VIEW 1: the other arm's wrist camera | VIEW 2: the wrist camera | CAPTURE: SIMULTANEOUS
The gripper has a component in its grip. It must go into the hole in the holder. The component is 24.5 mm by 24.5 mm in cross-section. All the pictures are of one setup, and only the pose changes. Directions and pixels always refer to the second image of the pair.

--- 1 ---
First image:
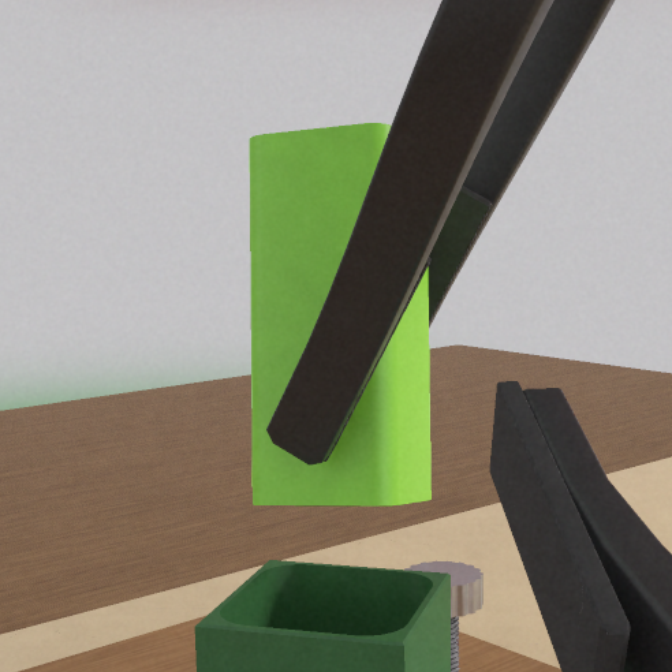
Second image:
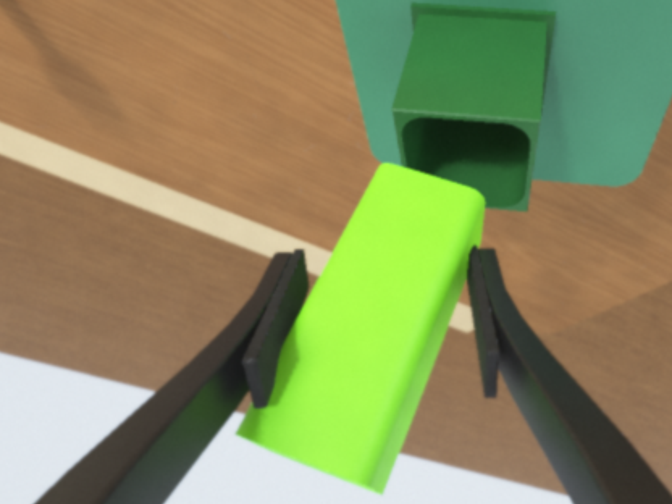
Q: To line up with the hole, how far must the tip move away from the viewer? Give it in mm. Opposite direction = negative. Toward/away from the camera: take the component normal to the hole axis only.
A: 0
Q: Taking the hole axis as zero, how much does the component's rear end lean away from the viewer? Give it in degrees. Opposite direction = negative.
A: 5

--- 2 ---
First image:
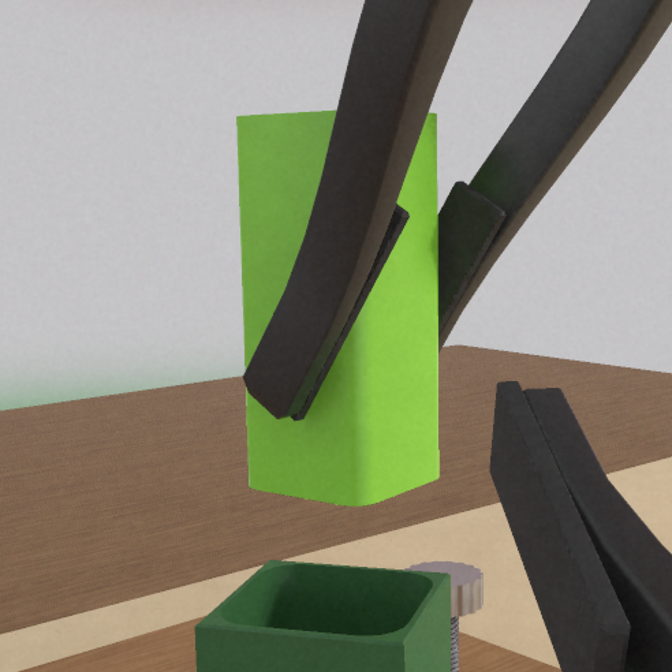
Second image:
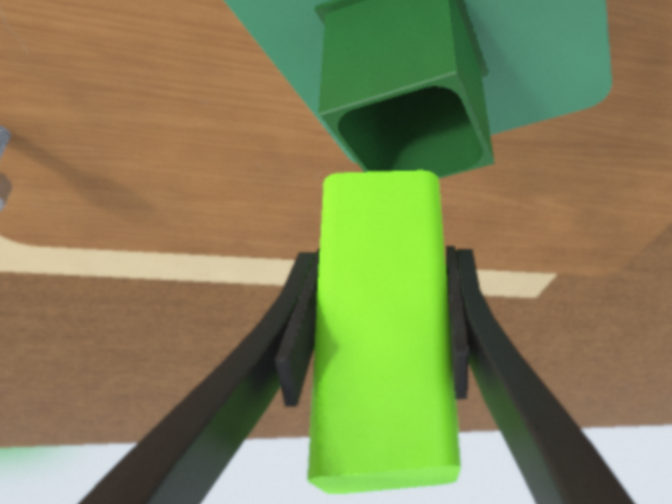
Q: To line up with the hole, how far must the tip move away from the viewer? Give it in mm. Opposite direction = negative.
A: -2
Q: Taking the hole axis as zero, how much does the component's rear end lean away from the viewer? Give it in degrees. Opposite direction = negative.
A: 0

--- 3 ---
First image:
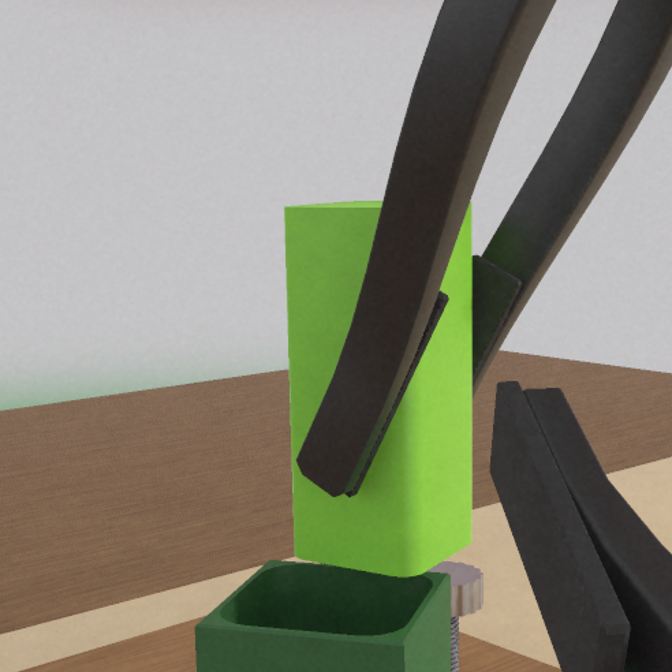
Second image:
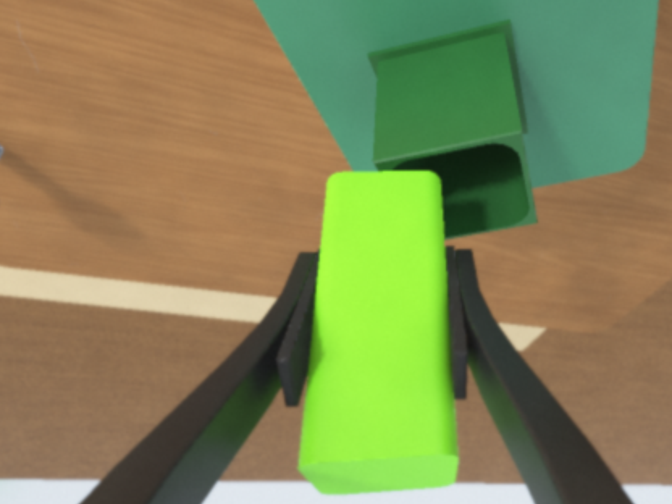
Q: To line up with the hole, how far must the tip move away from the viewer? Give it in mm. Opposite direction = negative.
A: 0
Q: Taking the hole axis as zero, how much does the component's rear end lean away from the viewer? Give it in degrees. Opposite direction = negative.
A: 0
